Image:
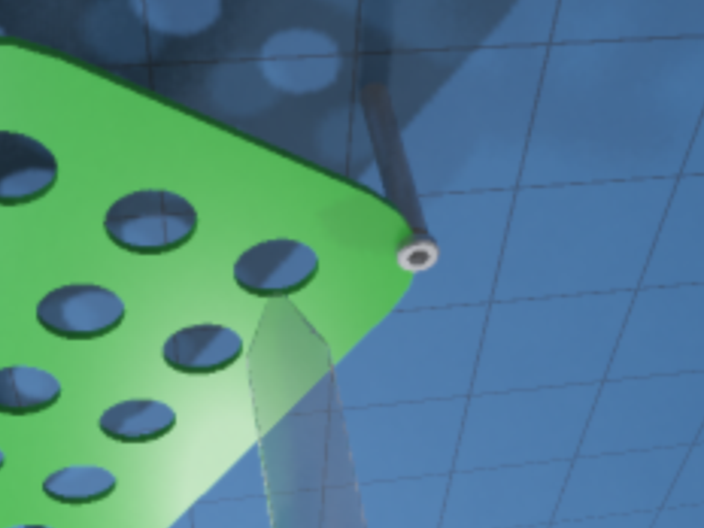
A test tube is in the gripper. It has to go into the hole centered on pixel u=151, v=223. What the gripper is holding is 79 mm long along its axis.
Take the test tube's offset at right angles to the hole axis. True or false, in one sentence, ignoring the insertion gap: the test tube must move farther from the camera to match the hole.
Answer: True, it must move farther from the camera.

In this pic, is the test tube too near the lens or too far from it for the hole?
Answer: Too near

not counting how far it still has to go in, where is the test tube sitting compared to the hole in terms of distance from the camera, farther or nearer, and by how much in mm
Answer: nearer, 1.1 mm

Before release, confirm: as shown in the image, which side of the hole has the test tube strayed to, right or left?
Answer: Right

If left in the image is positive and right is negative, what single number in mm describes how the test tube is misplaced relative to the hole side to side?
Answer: -15.2 mm
